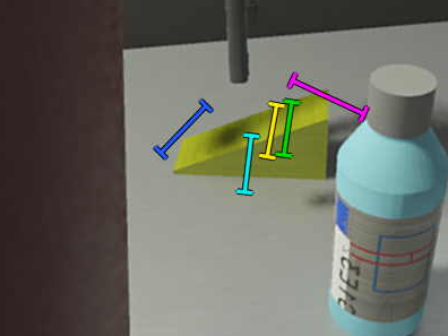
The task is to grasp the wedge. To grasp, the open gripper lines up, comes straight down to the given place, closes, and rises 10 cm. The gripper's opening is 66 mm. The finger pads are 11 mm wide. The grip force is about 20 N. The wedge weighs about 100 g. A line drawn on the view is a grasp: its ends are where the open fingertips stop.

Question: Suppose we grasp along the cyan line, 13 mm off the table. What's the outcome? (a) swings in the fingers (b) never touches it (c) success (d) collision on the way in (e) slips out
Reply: d
